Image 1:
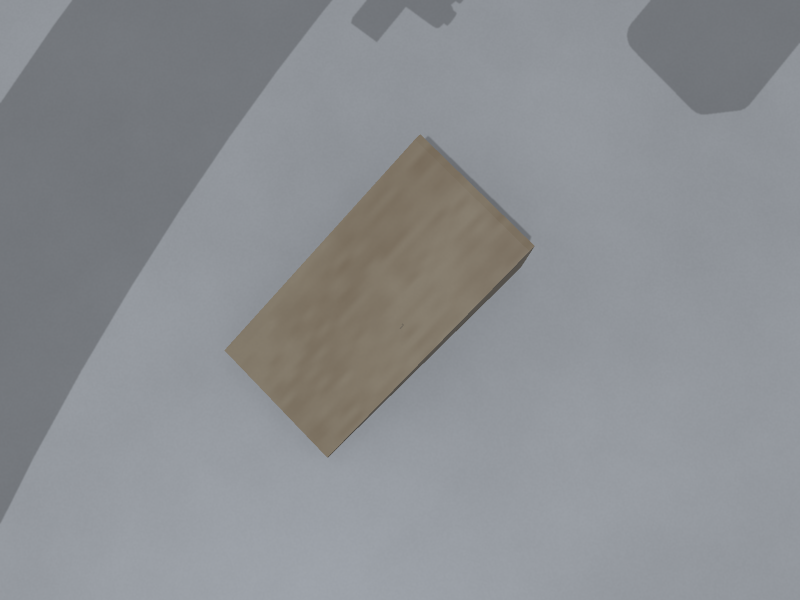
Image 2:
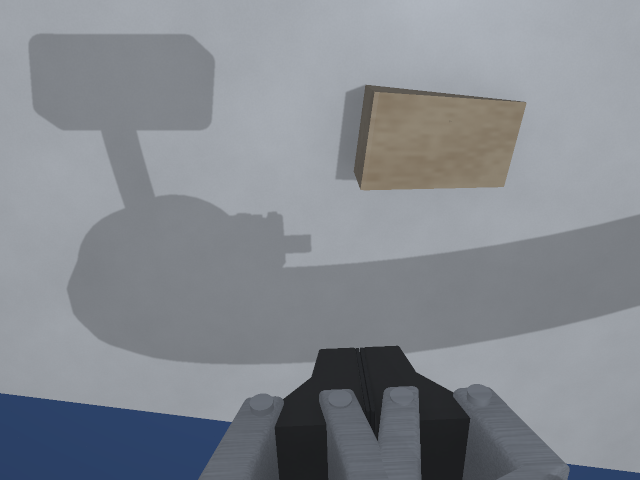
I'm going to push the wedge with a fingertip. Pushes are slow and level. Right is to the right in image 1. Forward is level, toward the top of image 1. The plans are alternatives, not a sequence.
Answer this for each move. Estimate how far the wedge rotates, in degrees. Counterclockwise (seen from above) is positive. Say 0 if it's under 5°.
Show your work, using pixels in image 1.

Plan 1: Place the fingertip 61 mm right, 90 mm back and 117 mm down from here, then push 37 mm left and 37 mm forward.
Center of mass: (400, 277)
Path: (643, 406) to (500, 265)
Looking along the push, its line passes 19 mm right of the center of mass.
Pushing on the right turns it counterclockwise.
Answer: 15

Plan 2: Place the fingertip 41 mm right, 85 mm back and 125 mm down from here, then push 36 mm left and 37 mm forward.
Center of mass: (400, 277)
Path: (560, 389) to (426, 256)
Looking along the push, its line passes 8 mm right of the center of mass.
Pushing on the right turns it counterclockwise.
Answer: 12

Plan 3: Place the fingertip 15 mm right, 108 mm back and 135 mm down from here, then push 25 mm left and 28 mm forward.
Center of mass: (400, 277)
Path: (460, 473) to (370, 371)
Looking along the push, its line passes 24 mm left of the center of mass.
Pushing on the left turns it clockwise.
Answer: -21
